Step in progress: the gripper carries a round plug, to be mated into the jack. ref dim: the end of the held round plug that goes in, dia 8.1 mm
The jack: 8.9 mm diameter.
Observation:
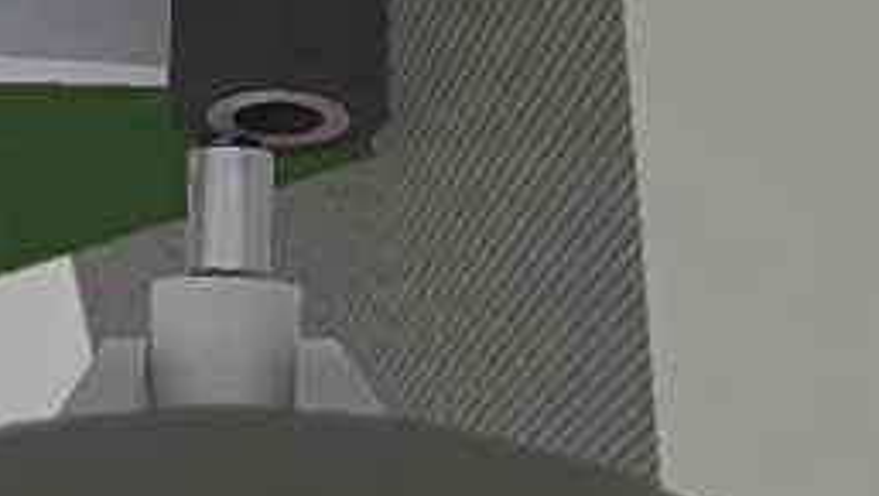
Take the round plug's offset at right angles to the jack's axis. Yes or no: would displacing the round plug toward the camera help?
Yes

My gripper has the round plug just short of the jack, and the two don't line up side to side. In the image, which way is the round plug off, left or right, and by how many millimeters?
Left, 4 mm

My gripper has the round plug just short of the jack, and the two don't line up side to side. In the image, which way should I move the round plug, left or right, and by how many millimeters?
Right, 4 mm

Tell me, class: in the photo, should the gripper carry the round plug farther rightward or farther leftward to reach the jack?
It should carry it farther rightward.

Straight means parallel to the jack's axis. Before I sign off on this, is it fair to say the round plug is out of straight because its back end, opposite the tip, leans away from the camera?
Yes

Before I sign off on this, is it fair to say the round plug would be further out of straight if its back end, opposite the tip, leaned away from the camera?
Yes
